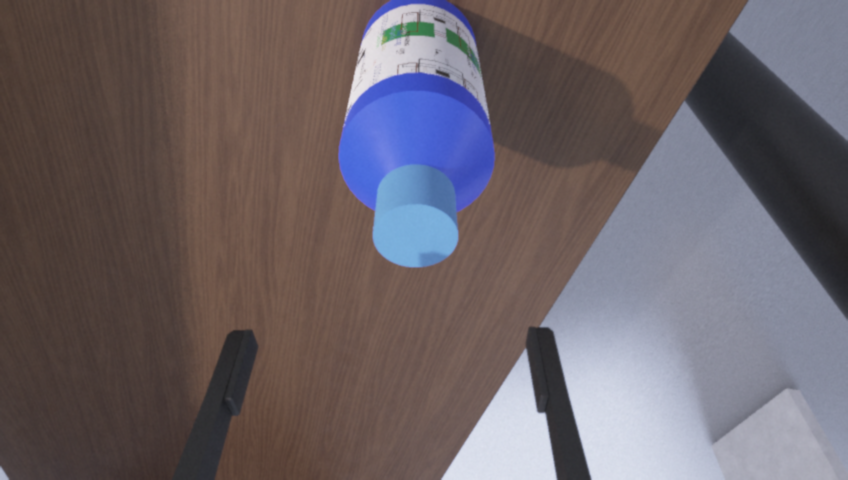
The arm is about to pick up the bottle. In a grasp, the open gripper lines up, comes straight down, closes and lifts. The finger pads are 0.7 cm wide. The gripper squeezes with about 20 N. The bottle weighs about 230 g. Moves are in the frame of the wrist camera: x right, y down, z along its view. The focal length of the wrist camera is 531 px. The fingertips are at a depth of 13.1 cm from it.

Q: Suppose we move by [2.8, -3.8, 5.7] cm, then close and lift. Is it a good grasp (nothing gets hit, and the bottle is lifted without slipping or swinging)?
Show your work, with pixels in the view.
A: Open fingertips: [386, 201] and [575, 198]
Their height above the table: 12.5 cm
Way in: a finger hits the bottle at [380, 244].
Answer: No.
